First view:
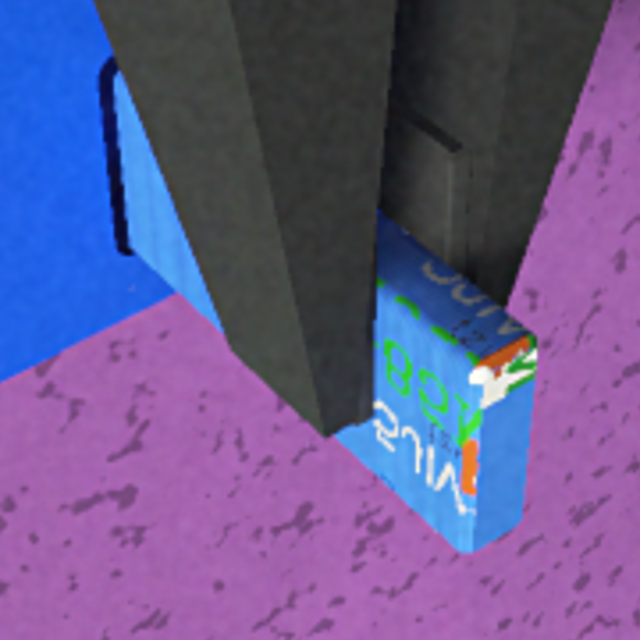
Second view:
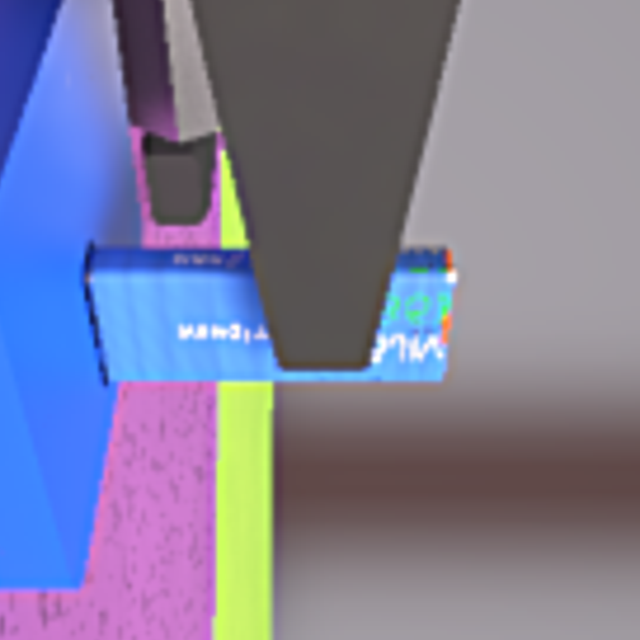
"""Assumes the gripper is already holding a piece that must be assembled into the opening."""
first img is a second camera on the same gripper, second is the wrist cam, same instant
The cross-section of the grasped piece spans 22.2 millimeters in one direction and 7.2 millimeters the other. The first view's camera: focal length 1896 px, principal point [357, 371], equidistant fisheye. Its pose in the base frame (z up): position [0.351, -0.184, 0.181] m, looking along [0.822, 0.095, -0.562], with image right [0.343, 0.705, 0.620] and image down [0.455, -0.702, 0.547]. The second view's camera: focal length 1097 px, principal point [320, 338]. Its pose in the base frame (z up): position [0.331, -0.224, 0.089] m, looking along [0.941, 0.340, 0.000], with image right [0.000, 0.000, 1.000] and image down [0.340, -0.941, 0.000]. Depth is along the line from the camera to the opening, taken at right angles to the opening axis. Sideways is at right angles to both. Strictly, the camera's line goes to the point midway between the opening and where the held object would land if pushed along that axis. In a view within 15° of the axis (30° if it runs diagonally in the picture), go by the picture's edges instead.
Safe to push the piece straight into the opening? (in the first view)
Yes. It's lined up and straight, so push it straight in.
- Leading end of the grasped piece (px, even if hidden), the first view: [148, 148]
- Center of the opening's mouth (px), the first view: [147, 147]
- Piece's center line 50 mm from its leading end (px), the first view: [494, 446]
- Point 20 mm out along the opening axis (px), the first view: [271, 253]
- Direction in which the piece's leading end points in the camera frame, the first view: [-0.62, -0.55, 0.56]
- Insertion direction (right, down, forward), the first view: [-0.62, -0.55, 0.56]
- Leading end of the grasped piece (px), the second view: [99, 316]
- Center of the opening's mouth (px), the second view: [98, 316]
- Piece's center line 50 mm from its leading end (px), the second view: [438, 316]
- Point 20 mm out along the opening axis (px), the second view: [233, 316]
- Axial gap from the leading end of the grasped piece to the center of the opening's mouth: 0 mm
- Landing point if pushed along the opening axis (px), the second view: [98, 316]
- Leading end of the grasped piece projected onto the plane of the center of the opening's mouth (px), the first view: [147, 147]
